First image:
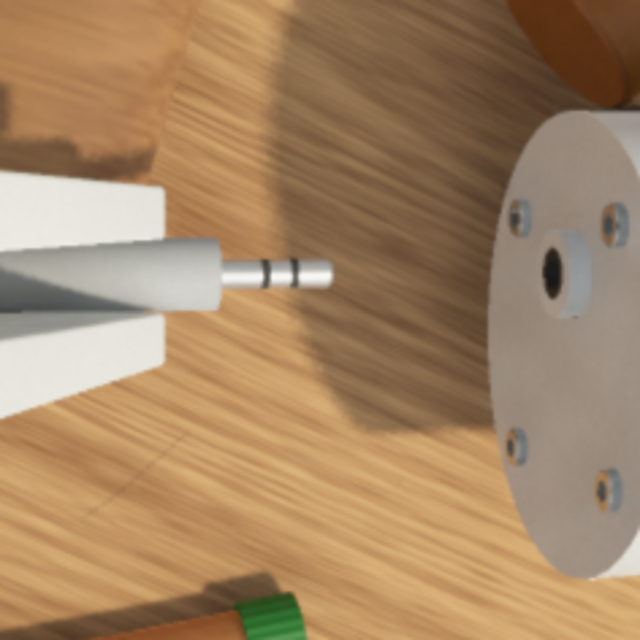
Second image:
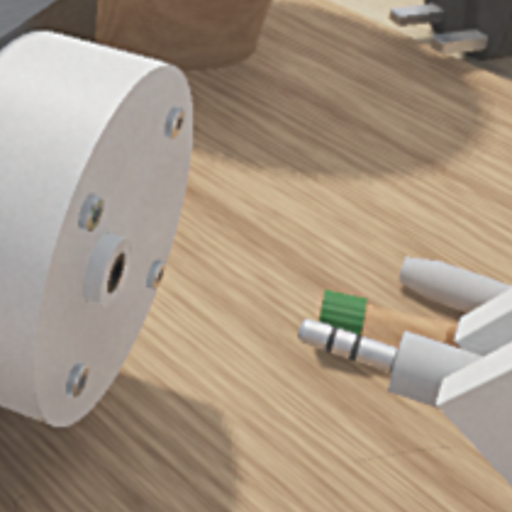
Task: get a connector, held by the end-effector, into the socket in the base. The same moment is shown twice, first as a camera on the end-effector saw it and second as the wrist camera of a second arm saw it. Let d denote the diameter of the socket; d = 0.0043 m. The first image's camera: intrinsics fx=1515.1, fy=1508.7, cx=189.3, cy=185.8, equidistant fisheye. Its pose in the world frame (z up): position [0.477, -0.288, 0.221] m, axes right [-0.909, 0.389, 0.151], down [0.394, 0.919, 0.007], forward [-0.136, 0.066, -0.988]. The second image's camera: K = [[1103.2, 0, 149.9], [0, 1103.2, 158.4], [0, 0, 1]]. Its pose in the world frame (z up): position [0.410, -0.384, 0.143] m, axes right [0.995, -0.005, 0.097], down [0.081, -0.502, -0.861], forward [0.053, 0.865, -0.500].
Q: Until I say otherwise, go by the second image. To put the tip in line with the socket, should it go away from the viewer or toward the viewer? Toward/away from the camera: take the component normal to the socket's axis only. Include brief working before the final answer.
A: The second image: tip at (300, 329), socket at (116, 272)
The first image: tip at (331, 272), socket at (552, 273)
Let g be the gap along the axis, d the offset away from the second image's camera, and s the offset downward in the second image
s ≈ -0.7 mm
In the second image it looks 27.5 mm out along the axis: 0.96 g + 0.29 d = 27.5
In the first image it looks -0.5 mm across the axis (down is positive): 0.75 d - 0.67 s = -0.5
Solving: g = 29.0 mm, d = -1.3 mm
Answer: away

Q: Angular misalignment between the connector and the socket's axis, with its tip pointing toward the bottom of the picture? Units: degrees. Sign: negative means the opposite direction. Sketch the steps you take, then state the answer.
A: Tip at (300, 329)
20 mm back along its center line: (439, 375)
If it were straight, that would be at (439, 375)
The difference has a component of 0.0 px toward the top of the picture
At about 7.31 px/mm, that's 0.0 / 7.31 = 0.0 mm
Its back end leans asin(0.0 / 20) = 0° that way
Answer: 0
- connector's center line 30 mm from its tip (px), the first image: (79, 275)
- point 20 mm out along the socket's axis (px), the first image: (401, 275)
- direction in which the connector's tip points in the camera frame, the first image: [0.99, 0.00, 0.15]
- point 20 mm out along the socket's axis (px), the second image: (240, 314)
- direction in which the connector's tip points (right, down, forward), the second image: [-0.92, -0.27, 0.29]
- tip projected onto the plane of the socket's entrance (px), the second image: (115, 267)
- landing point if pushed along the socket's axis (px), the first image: (556, 269)
